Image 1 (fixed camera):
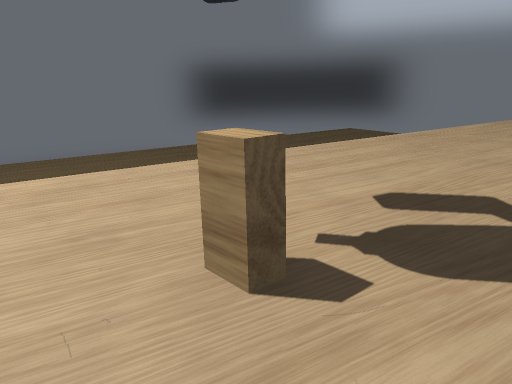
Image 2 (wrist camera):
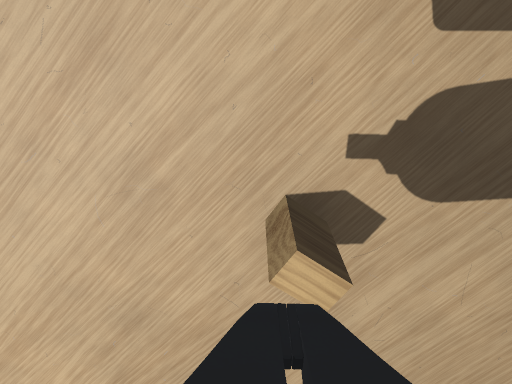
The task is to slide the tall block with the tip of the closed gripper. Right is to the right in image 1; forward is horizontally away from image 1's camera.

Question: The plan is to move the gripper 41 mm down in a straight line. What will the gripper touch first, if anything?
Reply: Nothing
